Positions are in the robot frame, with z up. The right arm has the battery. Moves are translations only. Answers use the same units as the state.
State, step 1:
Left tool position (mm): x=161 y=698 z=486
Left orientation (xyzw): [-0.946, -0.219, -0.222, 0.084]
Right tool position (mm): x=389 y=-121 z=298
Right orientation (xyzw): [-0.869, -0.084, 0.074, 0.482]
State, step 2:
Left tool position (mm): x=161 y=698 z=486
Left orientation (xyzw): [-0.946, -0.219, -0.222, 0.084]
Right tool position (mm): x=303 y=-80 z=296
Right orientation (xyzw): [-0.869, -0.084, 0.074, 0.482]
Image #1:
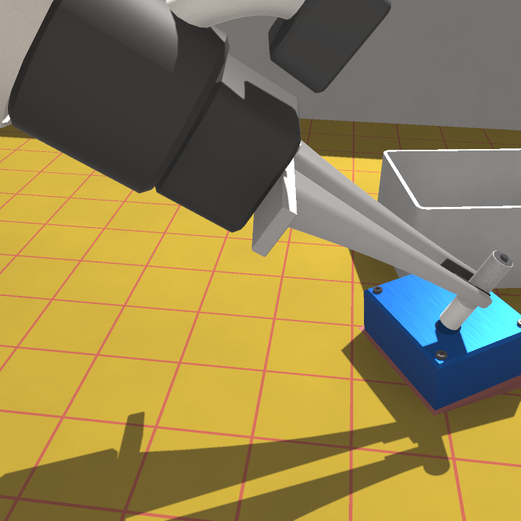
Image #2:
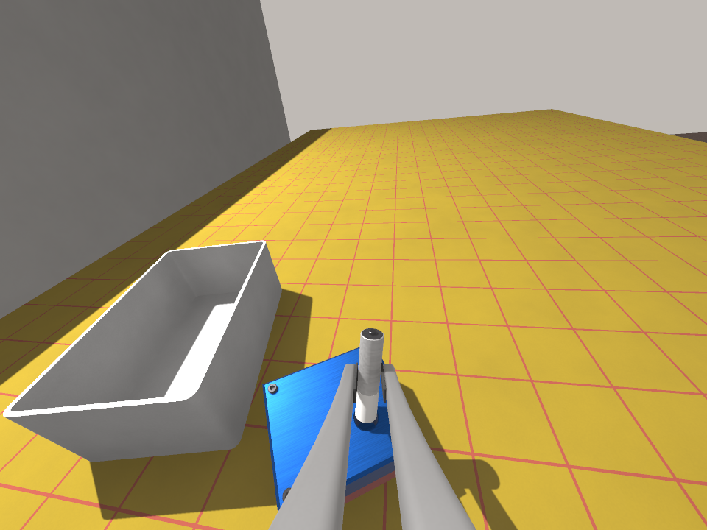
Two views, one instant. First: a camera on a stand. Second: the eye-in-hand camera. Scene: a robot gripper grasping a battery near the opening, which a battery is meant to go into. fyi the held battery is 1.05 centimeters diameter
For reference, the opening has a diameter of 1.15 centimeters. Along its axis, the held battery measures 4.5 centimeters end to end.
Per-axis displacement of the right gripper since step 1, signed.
x=-86 y=41 z=-2

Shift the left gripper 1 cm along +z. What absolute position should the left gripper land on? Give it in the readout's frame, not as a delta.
x=161 y=698 z=496

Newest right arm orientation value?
[-0.869, -0.084, 0.074, 0.482]
